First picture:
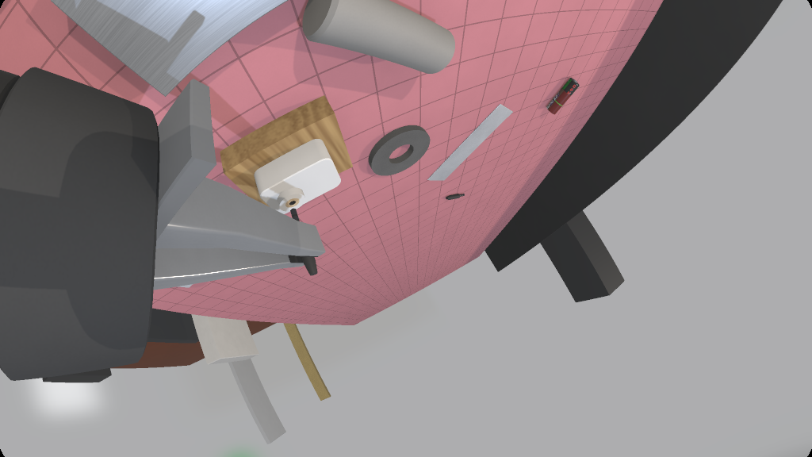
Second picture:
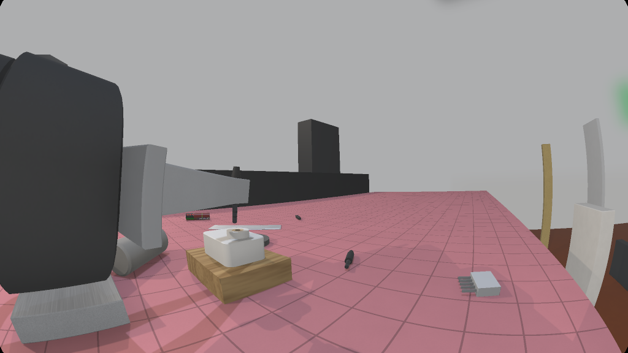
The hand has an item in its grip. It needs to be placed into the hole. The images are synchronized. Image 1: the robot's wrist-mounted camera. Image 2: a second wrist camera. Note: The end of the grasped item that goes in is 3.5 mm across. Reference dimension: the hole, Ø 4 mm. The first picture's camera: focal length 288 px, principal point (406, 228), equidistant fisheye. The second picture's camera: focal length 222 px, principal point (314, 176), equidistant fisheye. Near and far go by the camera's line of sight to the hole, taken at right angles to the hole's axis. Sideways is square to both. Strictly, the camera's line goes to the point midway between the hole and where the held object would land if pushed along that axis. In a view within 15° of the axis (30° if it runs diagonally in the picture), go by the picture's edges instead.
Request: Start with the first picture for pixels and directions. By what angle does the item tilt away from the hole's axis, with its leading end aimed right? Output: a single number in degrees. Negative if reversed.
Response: 4
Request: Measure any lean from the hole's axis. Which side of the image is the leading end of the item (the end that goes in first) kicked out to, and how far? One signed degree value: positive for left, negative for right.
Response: -4°
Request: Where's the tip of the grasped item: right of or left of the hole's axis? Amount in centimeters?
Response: left, 0.1 cm
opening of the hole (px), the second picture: (237, 230)
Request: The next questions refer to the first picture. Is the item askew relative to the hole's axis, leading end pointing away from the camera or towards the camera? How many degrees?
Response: towards, 3°
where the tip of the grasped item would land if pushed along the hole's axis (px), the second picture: (235, 230)
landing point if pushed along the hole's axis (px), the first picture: (289, 201)
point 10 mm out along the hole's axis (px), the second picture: (236, 216)
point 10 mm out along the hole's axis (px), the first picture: (297, 216)
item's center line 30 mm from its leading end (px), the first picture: (307, 256)
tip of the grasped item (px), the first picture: (292, 209)
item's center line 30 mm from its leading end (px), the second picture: (235, 180)
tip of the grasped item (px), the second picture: (234, 222)
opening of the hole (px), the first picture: (292, 202)
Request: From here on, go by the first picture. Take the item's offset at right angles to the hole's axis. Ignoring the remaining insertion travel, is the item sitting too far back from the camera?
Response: No.
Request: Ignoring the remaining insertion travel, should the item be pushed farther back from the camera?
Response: Yes.
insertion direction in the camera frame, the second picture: [0.02, 1.00, -0.02]
